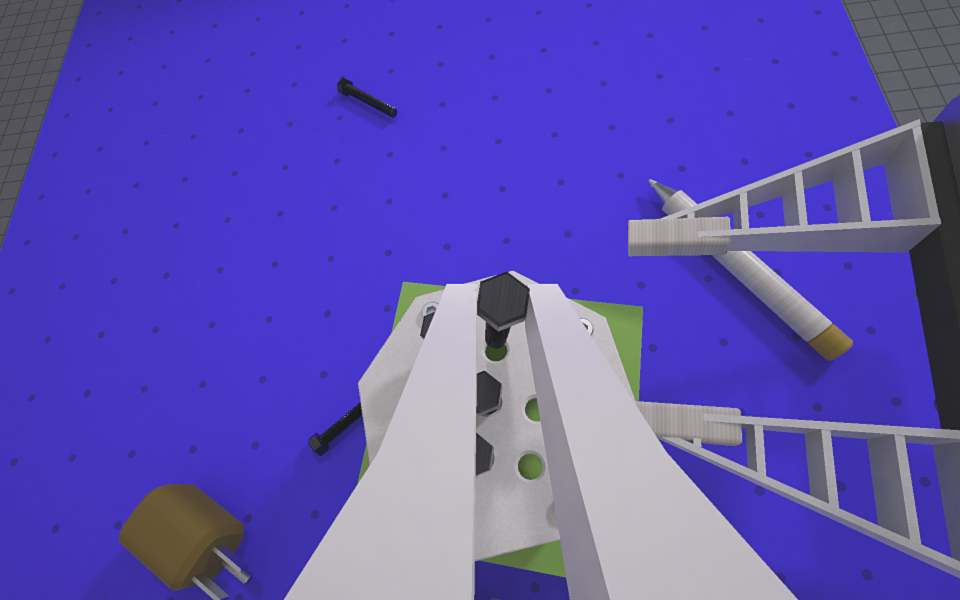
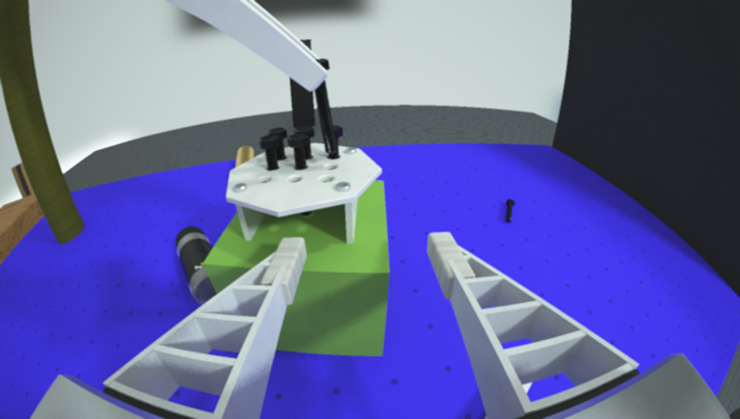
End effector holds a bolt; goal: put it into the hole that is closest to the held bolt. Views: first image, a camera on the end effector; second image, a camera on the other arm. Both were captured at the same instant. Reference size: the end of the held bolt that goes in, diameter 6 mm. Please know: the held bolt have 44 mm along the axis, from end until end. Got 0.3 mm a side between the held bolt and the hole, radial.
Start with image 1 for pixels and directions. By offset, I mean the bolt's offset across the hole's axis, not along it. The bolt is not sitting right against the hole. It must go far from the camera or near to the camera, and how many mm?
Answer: Near to the camera, by 1 mm.
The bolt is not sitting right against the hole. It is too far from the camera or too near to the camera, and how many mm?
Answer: Too far from the camera, by 1 mm.
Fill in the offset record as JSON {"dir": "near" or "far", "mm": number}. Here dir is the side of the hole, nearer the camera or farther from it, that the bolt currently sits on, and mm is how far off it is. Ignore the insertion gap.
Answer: {"dir": "far", "mm": 1}
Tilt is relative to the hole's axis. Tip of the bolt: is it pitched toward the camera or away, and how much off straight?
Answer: Away, 8°
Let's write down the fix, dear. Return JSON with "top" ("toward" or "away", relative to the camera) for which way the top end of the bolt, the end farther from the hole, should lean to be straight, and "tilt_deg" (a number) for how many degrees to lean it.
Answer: {"top": "away", "tilt_deg": 8}
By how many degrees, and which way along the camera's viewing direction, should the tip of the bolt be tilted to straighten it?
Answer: 8° toward the camera
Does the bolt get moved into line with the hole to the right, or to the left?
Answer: left
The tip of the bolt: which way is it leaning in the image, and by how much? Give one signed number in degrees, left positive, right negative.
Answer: 5°
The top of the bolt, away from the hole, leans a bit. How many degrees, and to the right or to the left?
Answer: 5° to the right
